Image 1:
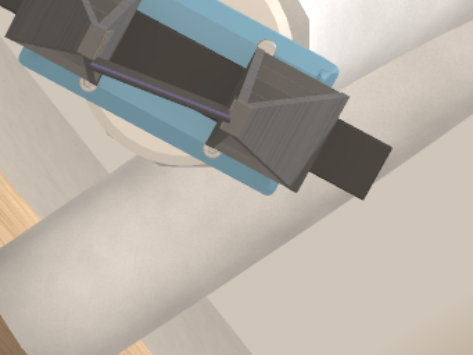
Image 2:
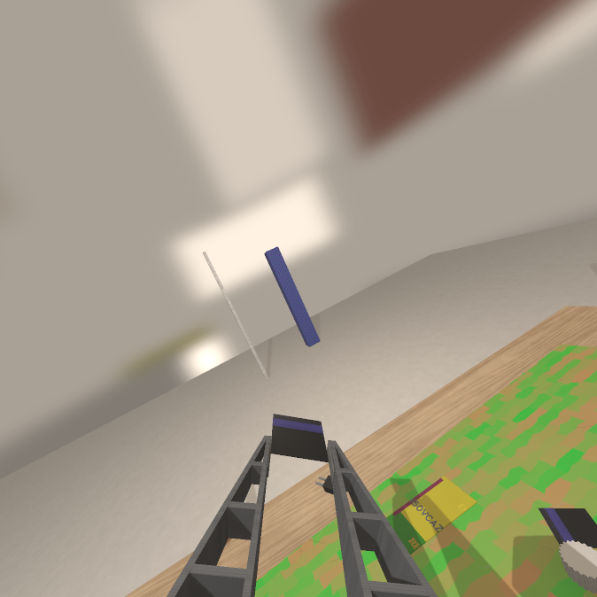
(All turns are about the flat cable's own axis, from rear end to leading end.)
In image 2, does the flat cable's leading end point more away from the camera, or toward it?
away
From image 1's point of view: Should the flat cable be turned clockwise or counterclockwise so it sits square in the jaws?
clockwise
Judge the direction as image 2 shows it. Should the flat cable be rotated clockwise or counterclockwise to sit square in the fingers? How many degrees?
counterclockwise, 7°
